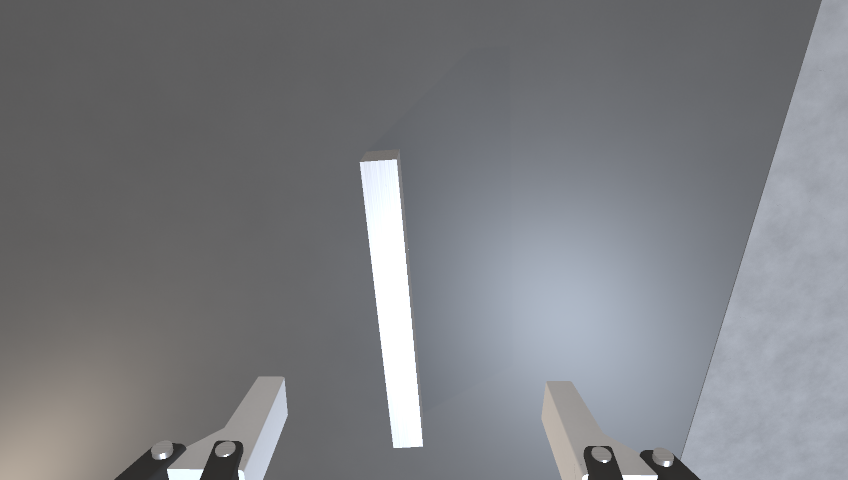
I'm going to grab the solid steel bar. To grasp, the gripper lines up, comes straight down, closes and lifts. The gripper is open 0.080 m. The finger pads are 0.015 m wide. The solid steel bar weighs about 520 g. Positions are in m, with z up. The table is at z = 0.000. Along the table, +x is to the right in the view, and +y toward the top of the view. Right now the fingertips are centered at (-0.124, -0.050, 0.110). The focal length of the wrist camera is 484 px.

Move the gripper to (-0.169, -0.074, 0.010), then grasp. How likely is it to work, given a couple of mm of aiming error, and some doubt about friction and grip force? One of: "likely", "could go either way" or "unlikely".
unlikely

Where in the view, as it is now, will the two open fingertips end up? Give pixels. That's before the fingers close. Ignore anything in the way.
(255, 312) and (409, 314)

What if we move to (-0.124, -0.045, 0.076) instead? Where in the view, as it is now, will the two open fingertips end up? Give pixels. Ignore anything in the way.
(308, 328) and (523, 332)

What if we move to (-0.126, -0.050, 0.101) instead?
(287, 380) and (532, 384)

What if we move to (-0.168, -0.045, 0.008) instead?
(250, 260) and (409, 262)

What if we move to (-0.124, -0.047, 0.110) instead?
(285, 389) and (544, 393)
